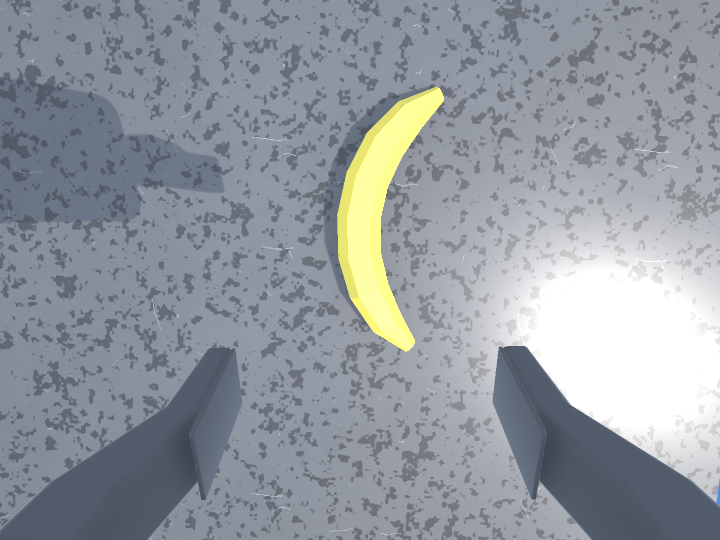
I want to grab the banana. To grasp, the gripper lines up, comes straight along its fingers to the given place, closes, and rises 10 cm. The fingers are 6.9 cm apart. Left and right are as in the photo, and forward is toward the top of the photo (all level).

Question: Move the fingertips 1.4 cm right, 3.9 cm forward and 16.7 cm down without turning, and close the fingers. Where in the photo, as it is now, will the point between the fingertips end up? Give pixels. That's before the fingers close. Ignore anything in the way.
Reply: (389, 220)

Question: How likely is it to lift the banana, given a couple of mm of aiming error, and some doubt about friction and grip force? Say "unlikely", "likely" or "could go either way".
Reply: likely

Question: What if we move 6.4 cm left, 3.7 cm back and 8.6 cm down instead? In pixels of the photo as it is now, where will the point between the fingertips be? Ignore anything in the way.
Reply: (228, 388)

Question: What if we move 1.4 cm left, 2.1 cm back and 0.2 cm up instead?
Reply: (313, 454)

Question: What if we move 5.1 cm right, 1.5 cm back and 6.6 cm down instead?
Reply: (489, 355)
